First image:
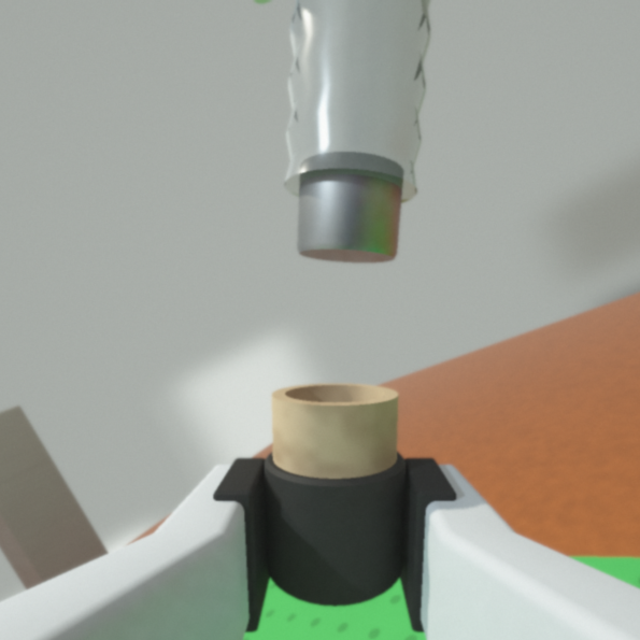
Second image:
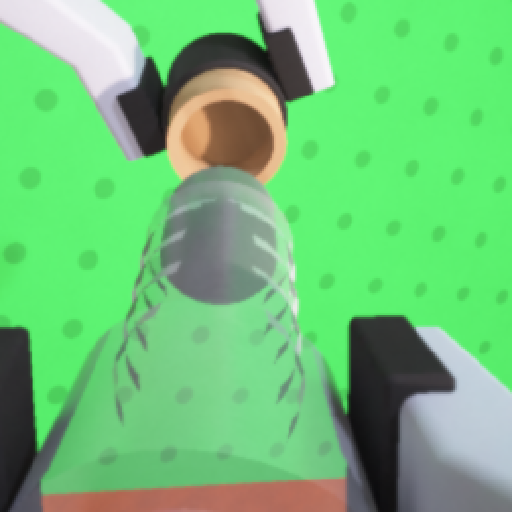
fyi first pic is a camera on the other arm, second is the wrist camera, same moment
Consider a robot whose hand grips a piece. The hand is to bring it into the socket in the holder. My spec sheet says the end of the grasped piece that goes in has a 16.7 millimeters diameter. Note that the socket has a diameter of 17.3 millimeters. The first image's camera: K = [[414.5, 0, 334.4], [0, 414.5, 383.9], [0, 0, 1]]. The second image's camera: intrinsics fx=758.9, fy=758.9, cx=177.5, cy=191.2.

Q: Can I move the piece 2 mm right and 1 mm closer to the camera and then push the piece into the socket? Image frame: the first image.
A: Not yet. That move goes the wrong way. Swing the piece's rear end 3.4° left, pivoting on its tip. Move the piece 2 mm left and 1 mm closer to the camera. Then slide it straight in.
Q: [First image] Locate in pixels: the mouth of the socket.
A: [334, 392]
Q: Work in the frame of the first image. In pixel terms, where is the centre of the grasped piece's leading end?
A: [346, 256]
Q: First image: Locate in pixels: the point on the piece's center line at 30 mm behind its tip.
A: [358, 56]
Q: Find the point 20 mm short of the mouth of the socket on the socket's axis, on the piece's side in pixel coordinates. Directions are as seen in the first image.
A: [334, 274]
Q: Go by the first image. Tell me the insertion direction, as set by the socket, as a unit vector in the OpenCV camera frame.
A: [0.00, 0.99, 0.15]
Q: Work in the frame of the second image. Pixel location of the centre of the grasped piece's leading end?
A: [221, 212]
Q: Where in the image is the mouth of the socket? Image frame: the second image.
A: [226, 144]
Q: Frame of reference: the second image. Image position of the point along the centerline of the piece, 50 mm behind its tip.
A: [202, 455]
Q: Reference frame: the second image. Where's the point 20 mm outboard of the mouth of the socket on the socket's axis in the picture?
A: [230, 194]
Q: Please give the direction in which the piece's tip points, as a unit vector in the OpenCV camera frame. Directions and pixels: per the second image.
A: [0.09, -0.46, 0.88]
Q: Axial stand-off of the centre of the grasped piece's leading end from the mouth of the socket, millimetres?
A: 23 mm
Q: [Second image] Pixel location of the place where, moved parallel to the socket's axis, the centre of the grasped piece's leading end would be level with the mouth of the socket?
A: [218, 152]
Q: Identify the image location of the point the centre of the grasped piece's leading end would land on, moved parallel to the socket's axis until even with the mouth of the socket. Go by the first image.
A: [346, 391]
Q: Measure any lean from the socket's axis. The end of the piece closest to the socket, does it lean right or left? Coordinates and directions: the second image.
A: It leans right.
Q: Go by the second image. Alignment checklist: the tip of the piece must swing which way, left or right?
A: left
